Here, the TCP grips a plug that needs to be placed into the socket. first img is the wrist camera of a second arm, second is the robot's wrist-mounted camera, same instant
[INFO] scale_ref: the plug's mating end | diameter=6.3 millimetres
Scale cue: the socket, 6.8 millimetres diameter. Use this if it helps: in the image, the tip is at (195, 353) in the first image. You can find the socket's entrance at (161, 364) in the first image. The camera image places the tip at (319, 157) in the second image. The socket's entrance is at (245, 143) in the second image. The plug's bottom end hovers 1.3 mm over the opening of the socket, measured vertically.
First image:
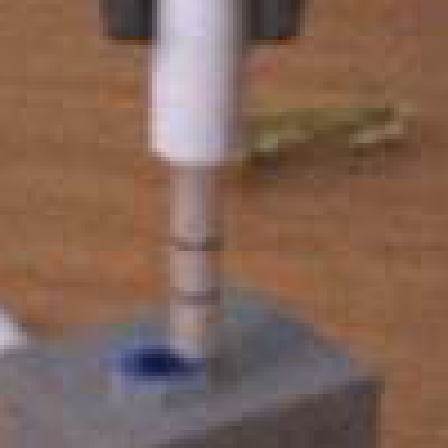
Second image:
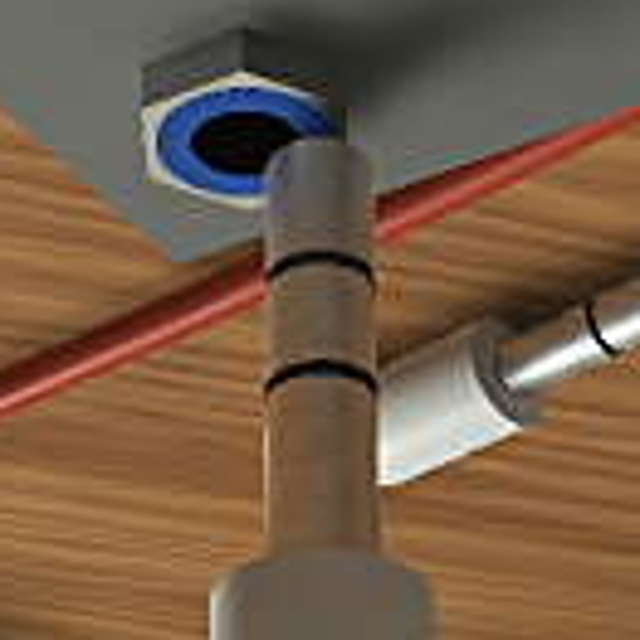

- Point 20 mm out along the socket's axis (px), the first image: (164, 226)
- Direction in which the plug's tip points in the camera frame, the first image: [-0.06, 0.93, 0.37]
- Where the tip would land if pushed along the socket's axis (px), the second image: (319, 140)
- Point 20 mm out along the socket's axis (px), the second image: (244, 424)
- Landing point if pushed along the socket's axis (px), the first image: (195, 362)
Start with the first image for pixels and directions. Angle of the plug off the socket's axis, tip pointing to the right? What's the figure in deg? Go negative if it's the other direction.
0
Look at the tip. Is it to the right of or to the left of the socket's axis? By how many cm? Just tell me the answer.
0.44 cm right
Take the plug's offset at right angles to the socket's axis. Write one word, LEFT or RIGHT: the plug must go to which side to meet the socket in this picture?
LEFT
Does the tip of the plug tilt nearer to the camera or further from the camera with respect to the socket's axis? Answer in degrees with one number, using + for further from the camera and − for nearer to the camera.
0
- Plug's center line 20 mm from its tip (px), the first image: (198, 215)
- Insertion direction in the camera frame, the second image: [0.00, -0.82, 0.57]
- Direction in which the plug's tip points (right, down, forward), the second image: [0.00, -0.82, 0.57]
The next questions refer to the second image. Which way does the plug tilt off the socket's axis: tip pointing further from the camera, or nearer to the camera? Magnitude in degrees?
0°
